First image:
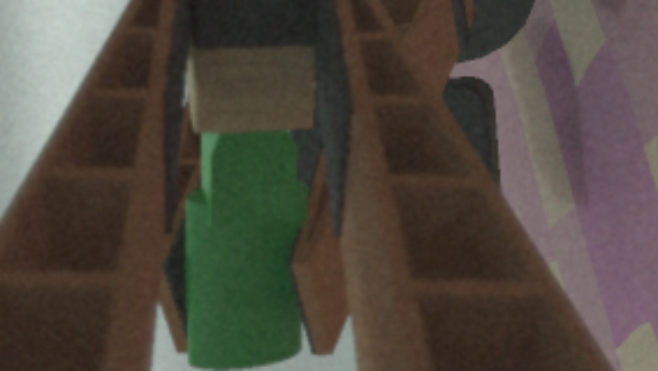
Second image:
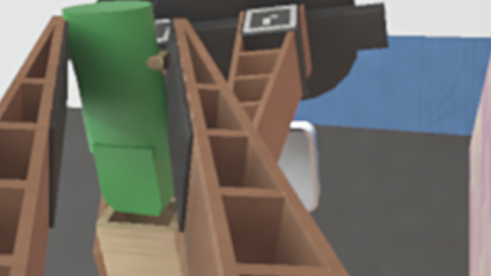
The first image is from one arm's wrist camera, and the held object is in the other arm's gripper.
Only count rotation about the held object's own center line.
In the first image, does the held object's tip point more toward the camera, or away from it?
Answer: Toward

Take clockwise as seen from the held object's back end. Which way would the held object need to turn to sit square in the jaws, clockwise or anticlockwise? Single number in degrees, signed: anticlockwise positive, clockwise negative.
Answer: +28

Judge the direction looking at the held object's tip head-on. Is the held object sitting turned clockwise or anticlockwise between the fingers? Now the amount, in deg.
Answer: 28° anticlockwise

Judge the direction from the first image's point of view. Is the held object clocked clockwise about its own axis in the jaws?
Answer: No
